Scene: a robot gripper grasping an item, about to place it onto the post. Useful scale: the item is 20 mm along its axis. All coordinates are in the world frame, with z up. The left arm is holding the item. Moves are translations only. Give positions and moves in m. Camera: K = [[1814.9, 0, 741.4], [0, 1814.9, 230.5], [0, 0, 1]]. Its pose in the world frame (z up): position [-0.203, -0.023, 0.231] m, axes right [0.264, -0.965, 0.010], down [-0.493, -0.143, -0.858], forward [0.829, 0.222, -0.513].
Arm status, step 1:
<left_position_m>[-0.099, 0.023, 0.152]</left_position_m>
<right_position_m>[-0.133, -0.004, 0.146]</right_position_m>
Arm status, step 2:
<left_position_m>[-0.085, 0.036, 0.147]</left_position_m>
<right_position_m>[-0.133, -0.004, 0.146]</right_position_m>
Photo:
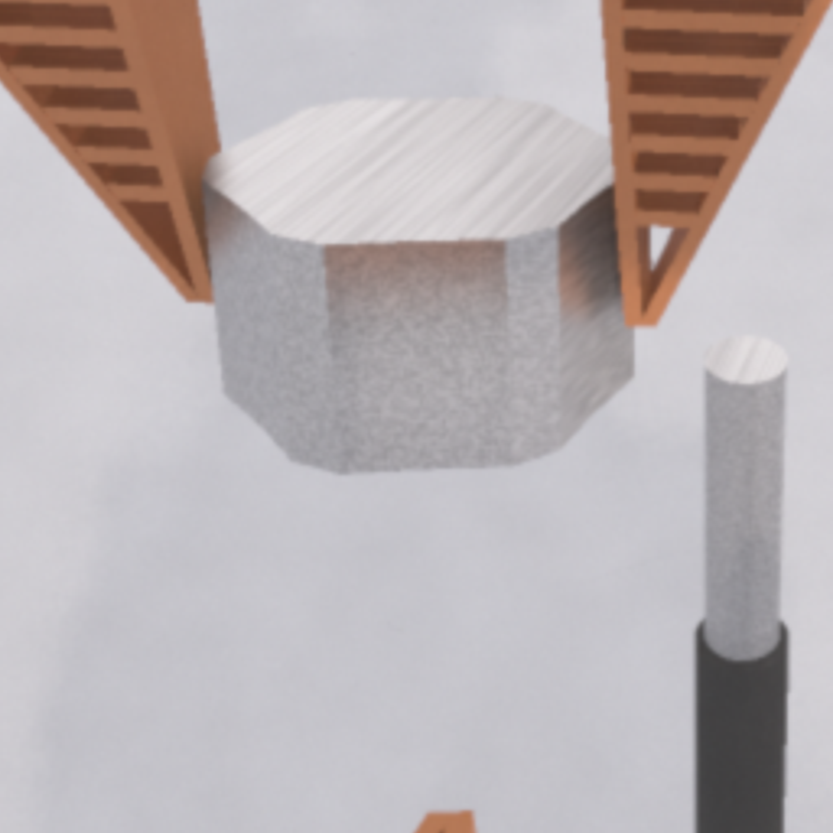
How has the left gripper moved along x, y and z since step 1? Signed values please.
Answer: [0.014, 0.013, -0.005]
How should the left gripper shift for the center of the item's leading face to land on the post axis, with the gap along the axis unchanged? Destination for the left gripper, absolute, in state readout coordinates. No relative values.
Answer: [-0.071, 0.012, 0.147]
